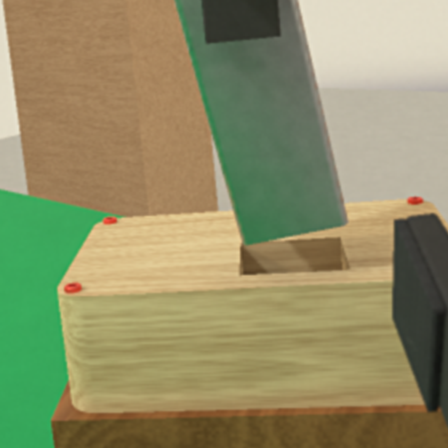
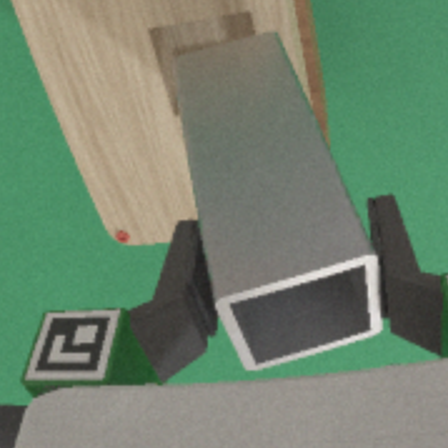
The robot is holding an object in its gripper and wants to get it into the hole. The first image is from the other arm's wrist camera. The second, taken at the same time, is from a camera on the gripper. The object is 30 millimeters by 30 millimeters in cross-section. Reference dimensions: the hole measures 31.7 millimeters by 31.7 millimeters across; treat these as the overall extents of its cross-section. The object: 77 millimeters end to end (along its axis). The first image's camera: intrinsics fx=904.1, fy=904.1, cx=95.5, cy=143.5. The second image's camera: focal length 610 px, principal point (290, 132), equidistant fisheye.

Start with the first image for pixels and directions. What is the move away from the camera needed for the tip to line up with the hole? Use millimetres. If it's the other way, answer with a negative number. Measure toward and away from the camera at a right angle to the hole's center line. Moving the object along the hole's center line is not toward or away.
+9.3
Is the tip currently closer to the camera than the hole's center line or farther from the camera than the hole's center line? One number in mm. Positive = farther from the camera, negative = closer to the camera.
-9.3
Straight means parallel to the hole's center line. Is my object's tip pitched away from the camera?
Yes.
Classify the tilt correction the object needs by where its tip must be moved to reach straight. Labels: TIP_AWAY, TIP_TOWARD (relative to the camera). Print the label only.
TIP_TOWARD
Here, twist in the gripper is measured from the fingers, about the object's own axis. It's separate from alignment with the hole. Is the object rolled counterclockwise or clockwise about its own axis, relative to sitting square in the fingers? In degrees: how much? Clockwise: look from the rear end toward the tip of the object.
1 deg clockwise
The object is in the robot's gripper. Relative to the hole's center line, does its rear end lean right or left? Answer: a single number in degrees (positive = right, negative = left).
-8
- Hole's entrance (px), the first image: (291, 255)
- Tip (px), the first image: (291, 210)
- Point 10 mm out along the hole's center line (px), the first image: (289, 224)
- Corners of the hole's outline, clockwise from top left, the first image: (240, 243), (340, 237), (350, 269), (239, 275)
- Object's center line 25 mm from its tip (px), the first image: (271, 134)
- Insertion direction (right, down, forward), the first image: [0.11, 0.98, 0.18]
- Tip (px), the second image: (235, 87)
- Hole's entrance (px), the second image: (210, 66)
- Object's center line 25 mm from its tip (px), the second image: (252, 144)
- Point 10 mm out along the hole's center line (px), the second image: (206, 82)
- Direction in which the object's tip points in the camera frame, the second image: [-0.24, -0.63, 0.74]
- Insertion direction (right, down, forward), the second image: [0.00, -0.56, 0.83]
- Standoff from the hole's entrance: 16.9 mm
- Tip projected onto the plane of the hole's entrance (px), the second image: (239, 59)
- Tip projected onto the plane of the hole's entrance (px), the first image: (295, 265)
